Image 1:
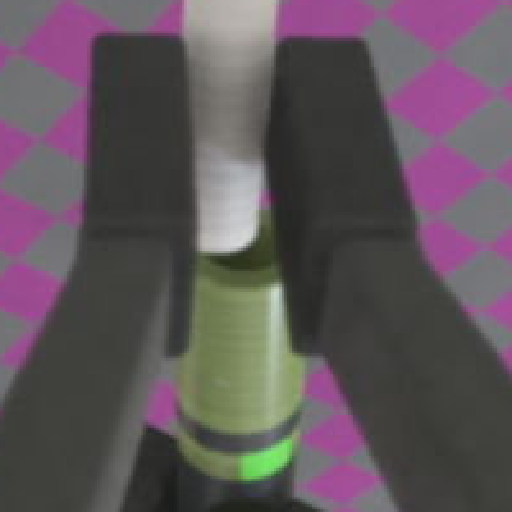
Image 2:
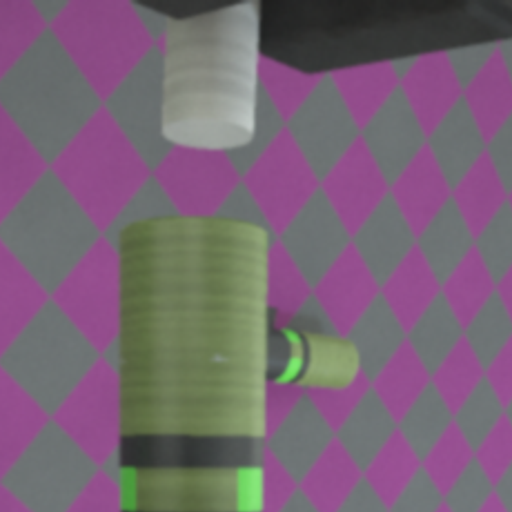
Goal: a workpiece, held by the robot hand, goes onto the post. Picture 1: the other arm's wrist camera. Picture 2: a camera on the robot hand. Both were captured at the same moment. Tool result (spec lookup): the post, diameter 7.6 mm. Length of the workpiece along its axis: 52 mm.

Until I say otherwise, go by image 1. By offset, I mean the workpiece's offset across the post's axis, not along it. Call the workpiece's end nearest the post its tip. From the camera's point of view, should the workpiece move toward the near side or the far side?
Toward the near side.
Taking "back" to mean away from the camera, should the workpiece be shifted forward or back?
forward
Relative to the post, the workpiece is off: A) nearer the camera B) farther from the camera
B
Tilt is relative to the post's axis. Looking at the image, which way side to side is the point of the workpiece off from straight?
Left
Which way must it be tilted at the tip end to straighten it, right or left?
right
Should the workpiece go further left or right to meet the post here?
left
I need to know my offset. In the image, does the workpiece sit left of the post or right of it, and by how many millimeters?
Right of it, 2.9 mm
